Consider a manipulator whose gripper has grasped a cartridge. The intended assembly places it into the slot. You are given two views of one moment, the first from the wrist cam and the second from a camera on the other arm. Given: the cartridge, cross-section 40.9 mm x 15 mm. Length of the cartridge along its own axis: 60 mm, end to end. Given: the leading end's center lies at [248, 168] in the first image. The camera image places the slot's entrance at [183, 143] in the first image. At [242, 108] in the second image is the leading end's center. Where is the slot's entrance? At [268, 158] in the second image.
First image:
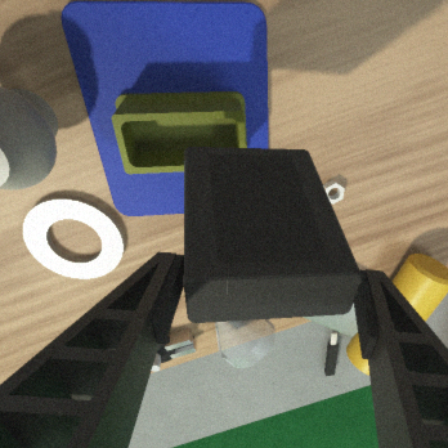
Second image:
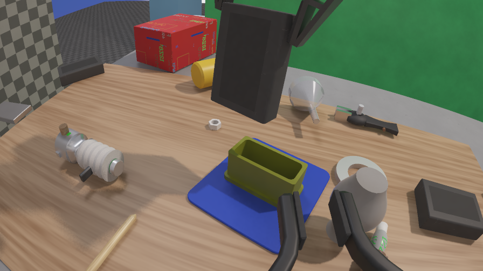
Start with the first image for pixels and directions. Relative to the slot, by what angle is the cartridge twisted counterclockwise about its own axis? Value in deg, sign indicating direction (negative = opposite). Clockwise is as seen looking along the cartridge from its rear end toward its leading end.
-4
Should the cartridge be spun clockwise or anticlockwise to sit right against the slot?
anticlockwise
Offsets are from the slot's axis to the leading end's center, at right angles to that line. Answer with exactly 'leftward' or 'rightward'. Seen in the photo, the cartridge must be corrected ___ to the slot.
leftward
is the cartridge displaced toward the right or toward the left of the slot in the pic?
toward the right
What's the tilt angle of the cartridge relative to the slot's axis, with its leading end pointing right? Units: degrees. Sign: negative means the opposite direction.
-1
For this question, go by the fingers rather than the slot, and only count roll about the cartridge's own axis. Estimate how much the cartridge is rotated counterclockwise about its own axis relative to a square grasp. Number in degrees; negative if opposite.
-1
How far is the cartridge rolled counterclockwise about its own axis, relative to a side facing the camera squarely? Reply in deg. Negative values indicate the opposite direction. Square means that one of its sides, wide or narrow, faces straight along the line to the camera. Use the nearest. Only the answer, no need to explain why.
-13
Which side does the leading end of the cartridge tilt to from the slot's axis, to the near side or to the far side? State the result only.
near side
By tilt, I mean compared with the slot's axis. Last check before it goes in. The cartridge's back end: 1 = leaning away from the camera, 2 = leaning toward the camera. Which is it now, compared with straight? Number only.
1
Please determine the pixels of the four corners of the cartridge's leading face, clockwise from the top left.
[185, 147], [308, 150], [302, 187], [188, 187]
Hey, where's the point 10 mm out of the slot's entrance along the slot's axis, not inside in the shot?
[182, 152]
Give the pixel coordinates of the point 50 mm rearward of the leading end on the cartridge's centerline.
[269, 270]
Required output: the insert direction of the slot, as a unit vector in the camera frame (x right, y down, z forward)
[-0.16, -0.63, 0.76]
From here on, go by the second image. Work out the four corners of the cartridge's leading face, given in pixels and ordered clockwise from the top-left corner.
[210, 99], [224, 95], [276, 117], [263, 124]
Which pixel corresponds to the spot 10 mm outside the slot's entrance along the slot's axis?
[270, 146]
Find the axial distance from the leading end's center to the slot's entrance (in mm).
27 mm
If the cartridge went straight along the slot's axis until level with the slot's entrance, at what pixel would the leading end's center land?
[239, 143]
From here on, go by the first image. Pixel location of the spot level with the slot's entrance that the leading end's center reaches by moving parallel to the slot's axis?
[242, 143]
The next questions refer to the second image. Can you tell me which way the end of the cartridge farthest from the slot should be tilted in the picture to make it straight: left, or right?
Left
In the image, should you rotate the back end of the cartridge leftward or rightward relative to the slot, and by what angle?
Leftward, 3°
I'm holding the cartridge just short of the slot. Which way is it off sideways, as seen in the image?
Left.
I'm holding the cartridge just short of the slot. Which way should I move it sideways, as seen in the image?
Right.
